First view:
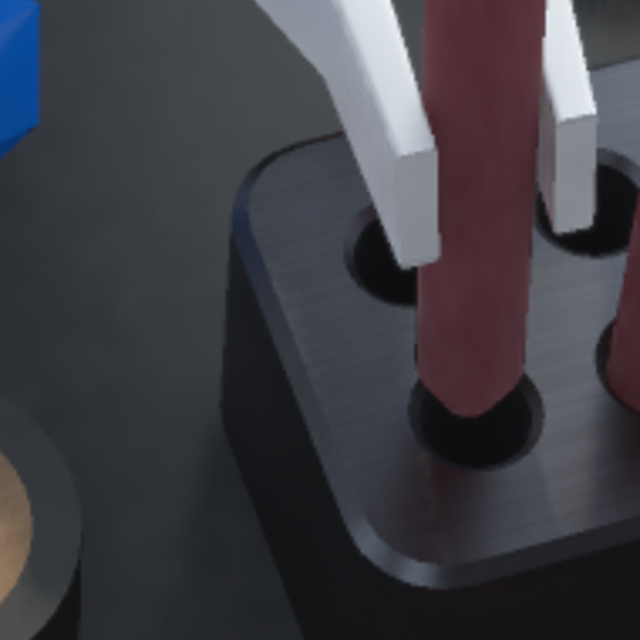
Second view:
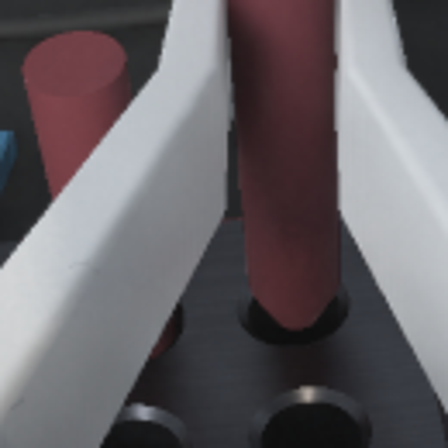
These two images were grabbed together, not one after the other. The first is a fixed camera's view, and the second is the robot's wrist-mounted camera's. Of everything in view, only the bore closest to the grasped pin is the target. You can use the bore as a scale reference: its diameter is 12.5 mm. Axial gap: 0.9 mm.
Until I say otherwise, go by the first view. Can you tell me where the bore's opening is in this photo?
[476, 412]
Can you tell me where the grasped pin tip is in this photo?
[468, 393]
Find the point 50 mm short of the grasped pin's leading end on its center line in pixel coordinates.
[480, 128]
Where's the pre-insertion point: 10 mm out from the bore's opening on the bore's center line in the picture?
[483, 365]
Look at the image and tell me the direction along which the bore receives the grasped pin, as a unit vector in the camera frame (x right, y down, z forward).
[-0.05, 0.54, 0.84]
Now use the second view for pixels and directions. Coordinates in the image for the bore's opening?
[293, 305]
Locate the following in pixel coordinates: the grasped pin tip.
[296, 312]
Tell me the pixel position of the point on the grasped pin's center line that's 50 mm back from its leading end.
[282, 27]
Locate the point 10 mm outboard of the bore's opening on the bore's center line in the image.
[287, 254]
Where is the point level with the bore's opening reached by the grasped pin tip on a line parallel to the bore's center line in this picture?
[296, 316]
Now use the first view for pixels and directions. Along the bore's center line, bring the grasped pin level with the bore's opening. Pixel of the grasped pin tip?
[467, 397]
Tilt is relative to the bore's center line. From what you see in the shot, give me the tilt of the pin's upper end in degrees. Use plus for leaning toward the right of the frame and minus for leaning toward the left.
-3°
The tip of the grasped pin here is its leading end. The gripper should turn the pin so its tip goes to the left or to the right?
So the tip goes to the left.
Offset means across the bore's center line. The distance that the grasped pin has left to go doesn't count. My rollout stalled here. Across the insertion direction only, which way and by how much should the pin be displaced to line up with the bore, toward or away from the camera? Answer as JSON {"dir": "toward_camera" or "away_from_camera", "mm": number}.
{"dir": "toward_camera", "mm": 1.7}
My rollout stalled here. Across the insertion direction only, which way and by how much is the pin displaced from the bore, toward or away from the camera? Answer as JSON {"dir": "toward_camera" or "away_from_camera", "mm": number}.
{"dir": "away_from_camera", "mm": 1.7}
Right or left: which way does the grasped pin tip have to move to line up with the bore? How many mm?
right, 1.2 mm
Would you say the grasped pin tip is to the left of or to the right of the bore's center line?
left
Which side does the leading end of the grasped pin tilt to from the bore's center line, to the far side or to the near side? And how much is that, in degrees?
near side, 1°
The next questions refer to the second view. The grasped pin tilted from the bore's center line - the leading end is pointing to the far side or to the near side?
far side
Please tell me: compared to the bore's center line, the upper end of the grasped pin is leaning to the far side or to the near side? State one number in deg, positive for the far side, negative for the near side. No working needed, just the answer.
-3
